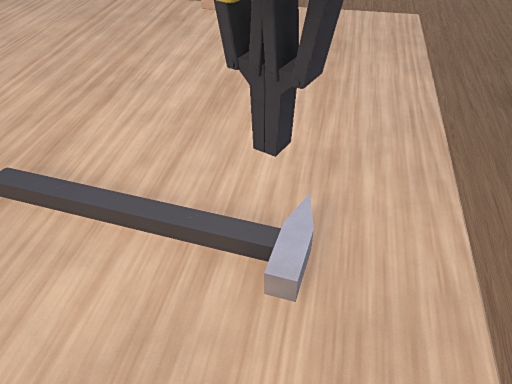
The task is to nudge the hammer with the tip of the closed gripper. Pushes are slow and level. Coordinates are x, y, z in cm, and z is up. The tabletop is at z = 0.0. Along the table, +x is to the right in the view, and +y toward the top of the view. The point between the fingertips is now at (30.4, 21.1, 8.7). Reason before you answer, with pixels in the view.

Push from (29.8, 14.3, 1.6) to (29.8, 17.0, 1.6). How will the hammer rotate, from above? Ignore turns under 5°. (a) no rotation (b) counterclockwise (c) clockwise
Center of mass: (264, 243)
Path: (263, 305) to (263, 270)
The line of the push goes through the center of mass.
That leaves almost no lever to turn it.
Answer: a
